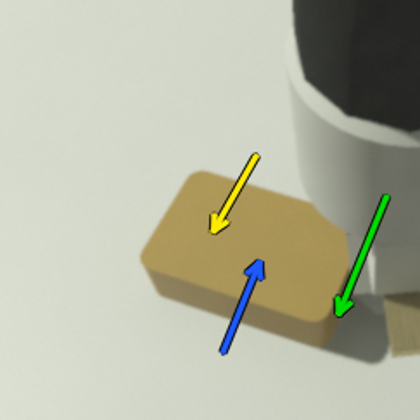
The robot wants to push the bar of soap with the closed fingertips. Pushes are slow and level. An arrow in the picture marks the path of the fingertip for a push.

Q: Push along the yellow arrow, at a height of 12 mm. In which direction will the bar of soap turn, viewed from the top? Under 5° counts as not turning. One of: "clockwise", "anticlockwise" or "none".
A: anticlockwise
